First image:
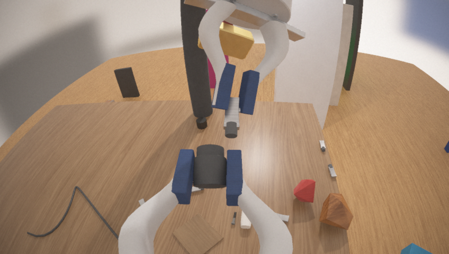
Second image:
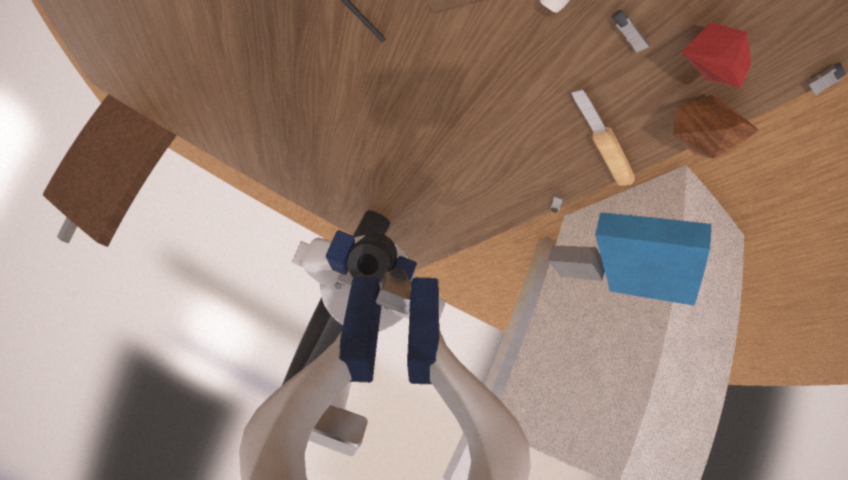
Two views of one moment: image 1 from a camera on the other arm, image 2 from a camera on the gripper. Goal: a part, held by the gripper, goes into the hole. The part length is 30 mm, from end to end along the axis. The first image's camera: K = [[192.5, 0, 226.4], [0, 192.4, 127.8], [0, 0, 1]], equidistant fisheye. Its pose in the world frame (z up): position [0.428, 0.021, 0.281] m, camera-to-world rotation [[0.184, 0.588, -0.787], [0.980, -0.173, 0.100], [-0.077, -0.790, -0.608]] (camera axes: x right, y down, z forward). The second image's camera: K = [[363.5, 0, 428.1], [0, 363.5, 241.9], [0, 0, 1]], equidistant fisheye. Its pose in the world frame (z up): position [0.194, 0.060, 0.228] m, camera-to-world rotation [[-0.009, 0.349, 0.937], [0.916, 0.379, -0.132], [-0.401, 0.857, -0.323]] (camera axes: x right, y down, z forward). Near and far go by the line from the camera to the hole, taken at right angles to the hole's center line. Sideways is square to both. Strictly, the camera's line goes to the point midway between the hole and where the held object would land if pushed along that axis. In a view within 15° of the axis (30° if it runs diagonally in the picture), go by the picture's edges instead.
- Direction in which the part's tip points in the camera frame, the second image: [-0.05, -0.16, 0.99]
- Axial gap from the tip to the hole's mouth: 10 mm
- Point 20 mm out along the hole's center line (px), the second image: (358, 276)
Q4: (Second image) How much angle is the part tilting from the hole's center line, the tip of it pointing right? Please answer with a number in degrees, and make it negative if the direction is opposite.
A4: -3
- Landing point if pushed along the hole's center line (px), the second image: (399, 272)
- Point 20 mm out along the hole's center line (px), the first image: (210, 121)
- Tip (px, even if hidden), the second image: (397, 278)
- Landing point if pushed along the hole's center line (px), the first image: (231, 149)
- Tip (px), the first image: (231, 136)
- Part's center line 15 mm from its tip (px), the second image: (395, 289)
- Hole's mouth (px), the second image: (367, 264)
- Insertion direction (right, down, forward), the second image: [0.01, -0.15, 0.99]
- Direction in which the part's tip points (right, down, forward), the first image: [-0.04, 0.89, -0.45]
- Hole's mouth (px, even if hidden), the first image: (210, 149)
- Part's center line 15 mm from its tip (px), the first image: (231, 116)
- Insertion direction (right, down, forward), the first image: [0.02, 0.90, -0.43]
